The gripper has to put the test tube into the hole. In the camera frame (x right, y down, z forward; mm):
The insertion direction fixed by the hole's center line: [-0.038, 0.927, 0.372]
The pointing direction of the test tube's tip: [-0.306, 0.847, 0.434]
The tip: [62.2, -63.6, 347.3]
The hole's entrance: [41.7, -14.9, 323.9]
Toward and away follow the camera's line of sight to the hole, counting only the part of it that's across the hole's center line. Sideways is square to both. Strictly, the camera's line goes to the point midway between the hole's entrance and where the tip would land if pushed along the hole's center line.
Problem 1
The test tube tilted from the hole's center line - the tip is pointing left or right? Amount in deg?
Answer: 16° left
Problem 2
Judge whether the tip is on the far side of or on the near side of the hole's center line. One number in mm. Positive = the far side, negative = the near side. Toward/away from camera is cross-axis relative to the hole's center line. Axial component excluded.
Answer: 42.5
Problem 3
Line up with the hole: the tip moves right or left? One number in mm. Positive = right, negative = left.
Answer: -12.1
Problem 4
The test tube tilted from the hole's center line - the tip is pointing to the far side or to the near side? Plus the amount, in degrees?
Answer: 2° to the far side
